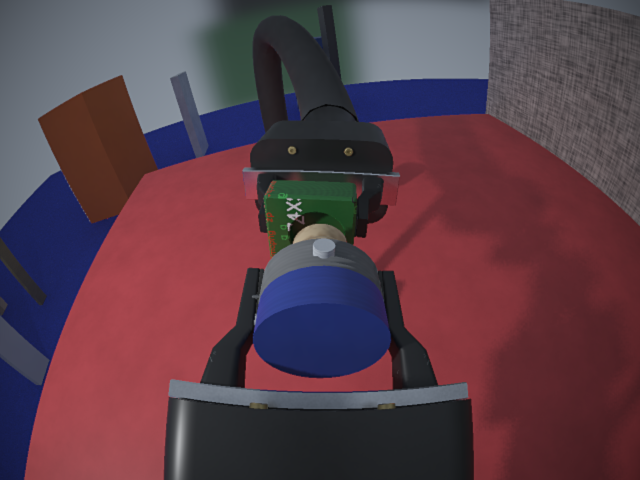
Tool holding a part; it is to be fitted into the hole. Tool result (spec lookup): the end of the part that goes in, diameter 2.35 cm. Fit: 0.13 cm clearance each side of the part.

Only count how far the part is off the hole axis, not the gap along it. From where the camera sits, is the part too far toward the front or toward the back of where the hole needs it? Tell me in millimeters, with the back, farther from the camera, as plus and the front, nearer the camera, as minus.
-2.9 mm
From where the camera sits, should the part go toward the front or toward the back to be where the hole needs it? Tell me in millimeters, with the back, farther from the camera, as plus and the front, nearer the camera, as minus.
+2.9 mm
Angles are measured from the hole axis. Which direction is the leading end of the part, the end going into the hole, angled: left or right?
left
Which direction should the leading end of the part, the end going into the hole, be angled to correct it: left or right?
right
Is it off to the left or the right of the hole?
right
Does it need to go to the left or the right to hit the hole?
left
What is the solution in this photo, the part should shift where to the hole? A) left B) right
A
